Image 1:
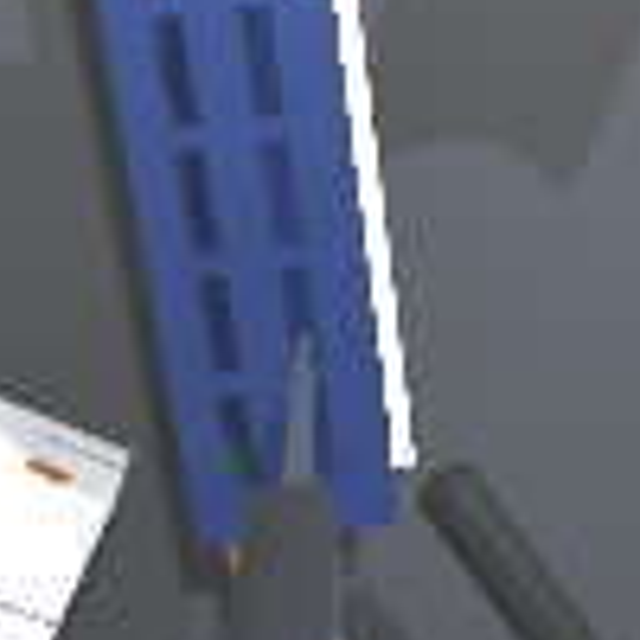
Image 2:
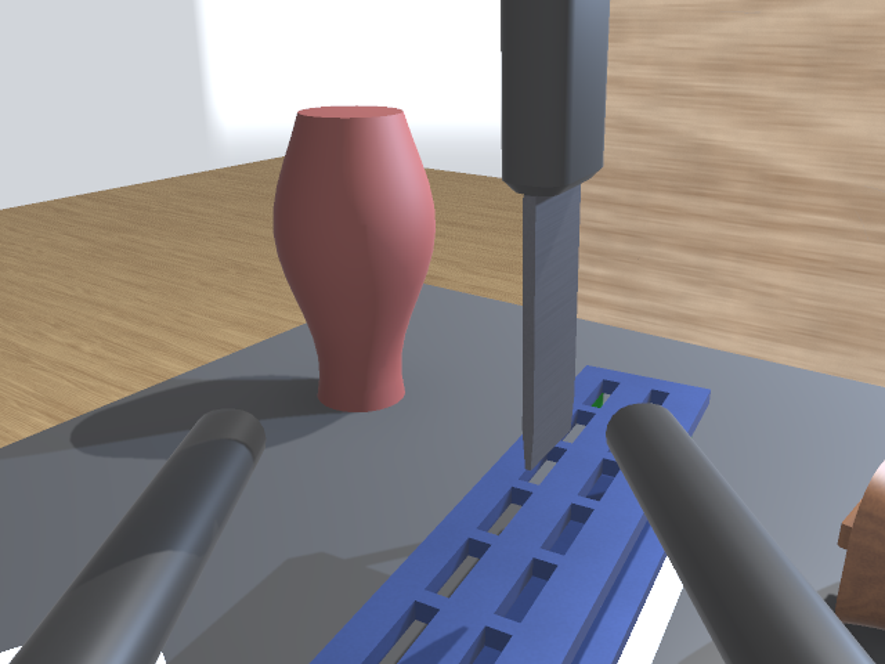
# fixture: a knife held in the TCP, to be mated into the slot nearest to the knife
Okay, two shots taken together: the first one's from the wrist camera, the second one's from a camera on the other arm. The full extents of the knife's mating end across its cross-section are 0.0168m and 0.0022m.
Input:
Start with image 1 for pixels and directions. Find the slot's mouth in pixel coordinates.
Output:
[299, 316]

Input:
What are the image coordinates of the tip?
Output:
[307, 377]

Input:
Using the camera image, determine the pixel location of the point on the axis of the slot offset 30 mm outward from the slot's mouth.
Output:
[292, 377]

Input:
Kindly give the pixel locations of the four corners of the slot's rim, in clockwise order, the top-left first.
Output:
[276, 267], [306, 264], [321, 364], [291, 367]

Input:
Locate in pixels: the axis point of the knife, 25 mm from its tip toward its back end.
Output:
[301, 448]

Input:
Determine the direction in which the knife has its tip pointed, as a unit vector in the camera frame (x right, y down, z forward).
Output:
[-0.01, -0.39, 0.92]

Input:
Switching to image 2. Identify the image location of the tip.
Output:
[548, 448]

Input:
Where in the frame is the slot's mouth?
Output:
[527, 588]

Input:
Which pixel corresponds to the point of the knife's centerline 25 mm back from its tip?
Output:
[550, 327]

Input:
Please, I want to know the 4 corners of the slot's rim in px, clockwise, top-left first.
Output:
[533, 557], [558, 565], [520, 623], [493, 613]

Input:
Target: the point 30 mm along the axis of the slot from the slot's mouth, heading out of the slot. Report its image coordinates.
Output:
[533, 459]

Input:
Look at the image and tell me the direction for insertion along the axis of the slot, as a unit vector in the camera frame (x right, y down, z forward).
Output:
[0.00, 0.93, 0.36]

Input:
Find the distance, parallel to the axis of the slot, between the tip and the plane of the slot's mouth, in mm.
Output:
32.6 mm

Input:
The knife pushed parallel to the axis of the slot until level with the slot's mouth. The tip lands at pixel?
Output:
[541, 590]

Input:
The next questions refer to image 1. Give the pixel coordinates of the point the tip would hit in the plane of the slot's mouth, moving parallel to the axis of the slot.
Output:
[313, 311]

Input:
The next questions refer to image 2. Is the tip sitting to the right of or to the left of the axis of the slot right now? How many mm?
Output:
2.8 mm right

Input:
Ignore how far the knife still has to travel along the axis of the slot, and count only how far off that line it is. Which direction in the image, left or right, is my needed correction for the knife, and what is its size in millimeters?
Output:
Left, 2.8 mm

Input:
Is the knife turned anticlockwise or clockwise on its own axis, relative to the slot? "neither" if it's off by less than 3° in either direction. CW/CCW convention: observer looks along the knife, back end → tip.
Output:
Clockwise

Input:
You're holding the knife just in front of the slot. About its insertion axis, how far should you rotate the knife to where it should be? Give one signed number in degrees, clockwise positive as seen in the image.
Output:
-5°

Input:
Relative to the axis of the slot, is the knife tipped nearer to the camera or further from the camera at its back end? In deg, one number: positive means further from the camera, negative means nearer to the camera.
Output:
-3

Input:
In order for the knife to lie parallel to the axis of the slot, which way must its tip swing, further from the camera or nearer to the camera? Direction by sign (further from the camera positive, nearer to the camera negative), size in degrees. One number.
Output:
-3

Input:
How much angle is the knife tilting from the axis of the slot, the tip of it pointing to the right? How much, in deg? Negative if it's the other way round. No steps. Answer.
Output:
2

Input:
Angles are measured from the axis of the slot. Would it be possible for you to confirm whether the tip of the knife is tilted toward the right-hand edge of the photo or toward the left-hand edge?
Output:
It is tilted toward the right-hand edge.

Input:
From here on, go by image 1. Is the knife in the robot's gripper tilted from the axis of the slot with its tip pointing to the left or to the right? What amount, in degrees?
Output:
0°

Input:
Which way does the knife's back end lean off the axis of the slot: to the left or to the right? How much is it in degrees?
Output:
0°
